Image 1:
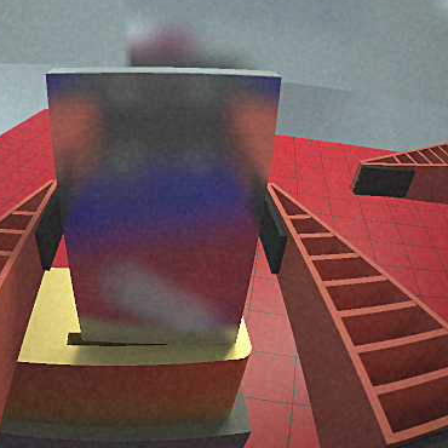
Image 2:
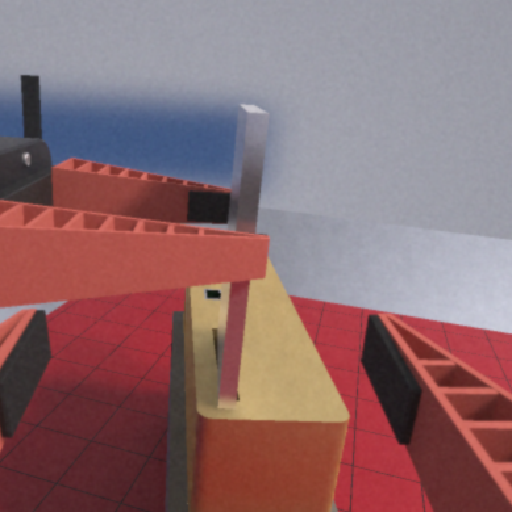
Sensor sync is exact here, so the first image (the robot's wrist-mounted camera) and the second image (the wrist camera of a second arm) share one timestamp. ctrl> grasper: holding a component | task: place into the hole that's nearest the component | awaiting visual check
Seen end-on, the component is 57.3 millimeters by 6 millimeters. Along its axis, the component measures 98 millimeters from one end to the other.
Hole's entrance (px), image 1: x=143, y=338
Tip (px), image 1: x=159, y=338
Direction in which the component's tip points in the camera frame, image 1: [-0.01, 0.91, 0.42]
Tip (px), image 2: x=225, y=366
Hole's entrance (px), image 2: x=224, y=359
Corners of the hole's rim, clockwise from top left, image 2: x=211, y=327, x=225, y=328, x=239, y=400, x=221, y=400
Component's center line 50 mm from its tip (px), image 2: x=237, y=246
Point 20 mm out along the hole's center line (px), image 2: x=228, y=315
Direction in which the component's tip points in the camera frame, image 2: [-0.07, 0.93, 0.36]
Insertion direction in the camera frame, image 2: [-0.06, 0.93, 0.35]
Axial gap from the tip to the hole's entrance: 0.2 mm
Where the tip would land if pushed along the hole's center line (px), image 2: x=225, y=367
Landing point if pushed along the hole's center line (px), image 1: x=159, y=338
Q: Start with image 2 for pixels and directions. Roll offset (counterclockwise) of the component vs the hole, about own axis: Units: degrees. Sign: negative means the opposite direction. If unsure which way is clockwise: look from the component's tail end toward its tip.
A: -4.0
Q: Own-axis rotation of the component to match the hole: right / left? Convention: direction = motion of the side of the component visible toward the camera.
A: Right
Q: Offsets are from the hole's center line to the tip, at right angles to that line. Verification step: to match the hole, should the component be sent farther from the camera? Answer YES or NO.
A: YES
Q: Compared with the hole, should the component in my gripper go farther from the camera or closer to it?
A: It should go farther from the camera.
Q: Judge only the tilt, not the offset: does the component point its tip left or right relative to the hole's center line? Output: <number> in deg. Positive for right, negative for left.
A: -0.6
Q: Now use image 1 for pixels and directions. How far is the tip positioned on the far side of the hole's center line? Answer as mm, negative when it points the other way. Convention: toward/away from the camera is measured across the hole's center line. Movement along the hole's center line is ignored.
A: 0.2
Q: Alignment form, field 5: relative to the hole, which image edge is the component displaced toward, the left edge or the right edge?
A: Right edge
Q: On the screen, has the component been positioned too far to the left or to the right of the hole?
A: It has been positioned too far to the right.
